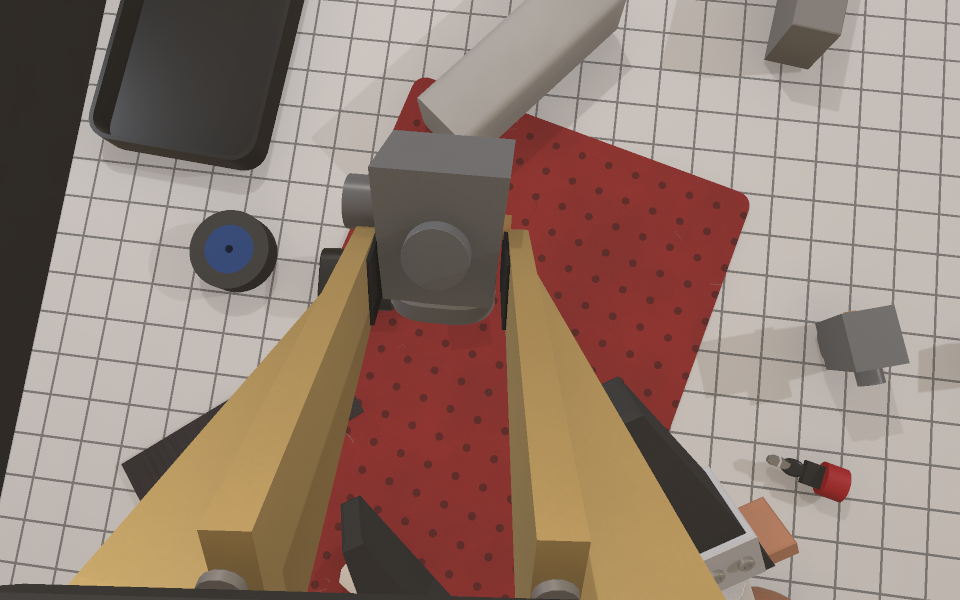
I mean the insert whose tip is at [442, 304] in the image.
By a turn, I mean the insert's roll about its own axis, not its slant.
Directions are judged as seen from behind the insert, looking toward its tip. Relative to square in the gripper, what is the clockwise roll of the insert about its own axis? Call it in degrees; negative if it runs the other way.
4.5

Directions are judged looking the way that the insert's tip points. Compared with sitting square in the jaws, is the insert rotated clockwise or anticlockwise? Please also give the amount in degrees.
Clockwise, 4.5°

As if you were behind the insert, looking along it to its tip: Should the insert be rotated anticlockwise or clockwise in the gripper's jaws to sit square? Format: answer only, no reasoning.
Anticlockwise

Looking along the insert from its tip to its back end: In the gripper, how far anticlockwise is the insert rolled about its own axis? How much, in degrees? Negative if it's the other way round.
4.5
